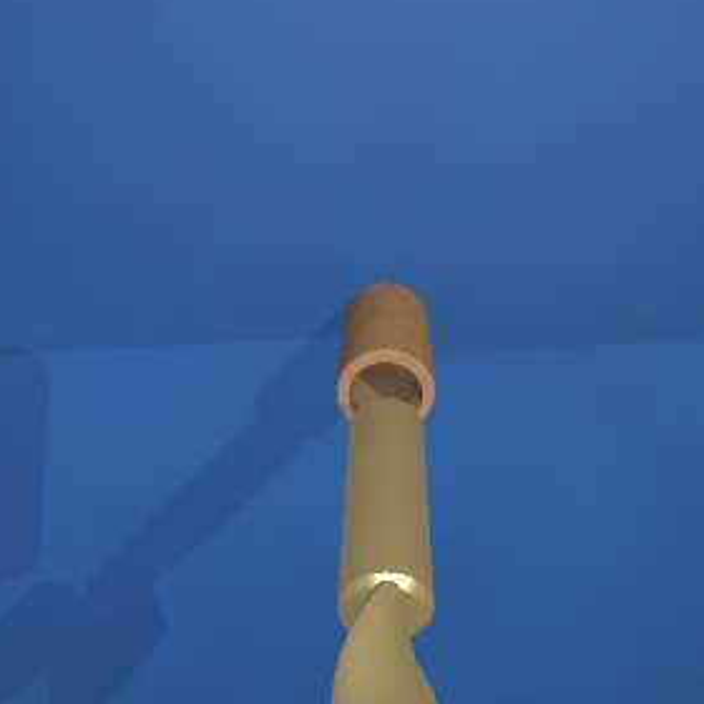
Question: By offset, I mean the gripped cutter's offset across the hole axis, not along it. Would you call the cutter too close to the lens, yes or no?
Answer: No
